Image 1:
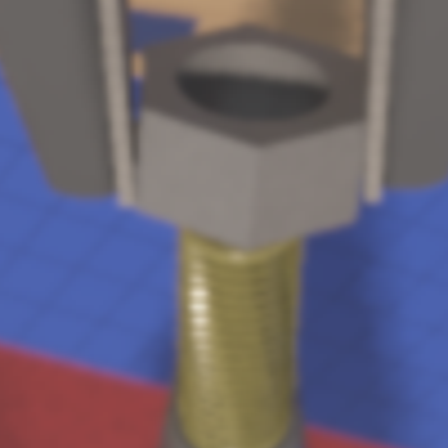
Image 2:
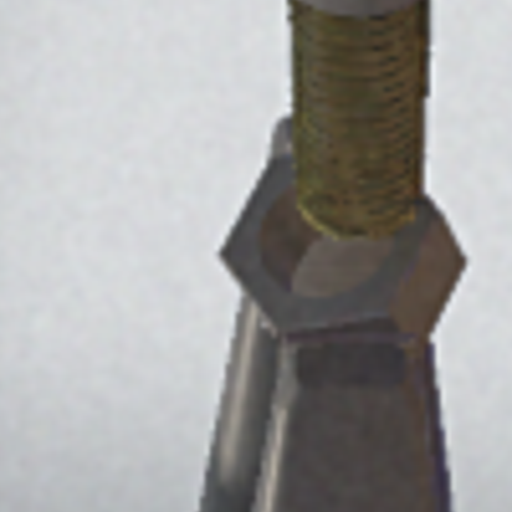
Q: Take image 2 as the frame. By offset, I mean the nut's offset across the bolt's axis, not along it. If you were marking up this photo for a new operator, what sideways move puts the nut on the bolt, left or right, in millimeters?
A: Right, 2 mm
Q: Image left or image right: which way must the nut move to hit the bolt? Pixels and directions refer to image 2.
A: Image right
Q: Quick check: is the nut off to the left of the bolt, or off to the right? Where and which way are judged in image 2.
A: It's off to the left.
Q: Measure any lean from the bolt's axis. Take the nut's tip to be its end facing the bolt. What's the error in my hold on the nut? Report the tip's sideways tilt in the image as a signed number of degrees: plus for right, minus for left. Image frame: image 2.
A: -17°
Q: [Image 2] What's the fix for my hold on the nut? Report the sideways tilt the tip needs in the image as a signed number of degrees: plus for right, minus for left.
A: 17°
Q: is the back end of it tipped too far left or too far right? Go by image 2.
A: right
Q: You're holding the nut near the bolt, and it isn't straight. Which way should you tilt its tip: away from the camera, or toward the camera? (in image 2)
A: away
